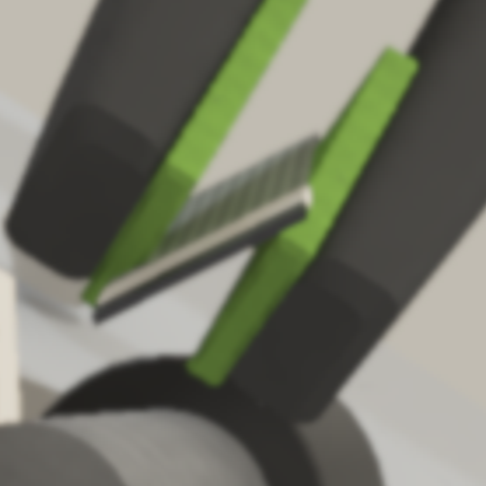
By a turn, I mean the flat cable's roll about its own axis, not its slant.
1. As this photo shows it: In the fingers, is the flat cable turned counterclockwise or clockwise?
clockwise

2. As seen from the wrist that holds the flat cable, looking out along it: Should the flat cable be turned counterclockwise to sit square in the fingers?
no

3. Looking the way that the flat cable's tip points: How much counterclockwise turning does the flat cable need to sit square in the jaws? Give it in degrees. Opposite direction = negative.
-30

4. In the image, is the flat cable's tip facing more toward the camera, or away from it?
toward

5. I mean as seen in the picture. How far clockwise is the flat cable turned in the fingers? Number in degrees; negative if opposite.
30
